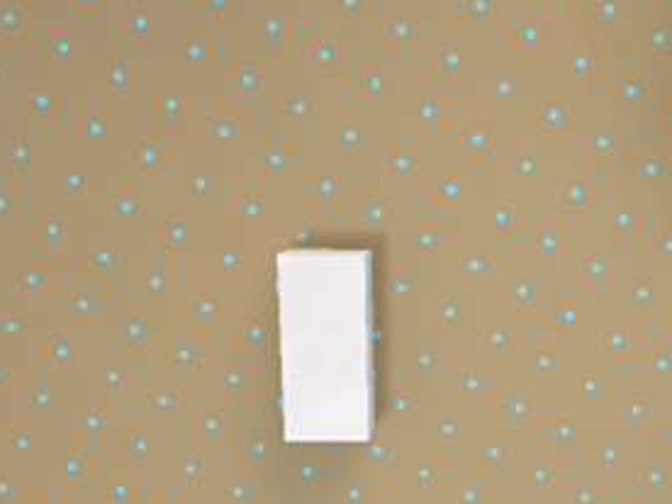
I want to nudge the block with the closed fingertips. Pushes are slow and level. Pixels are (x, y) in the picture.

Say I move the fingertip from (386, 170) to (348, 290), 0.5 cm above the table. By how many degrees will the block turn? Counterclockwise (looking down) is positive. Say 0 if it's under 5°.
0
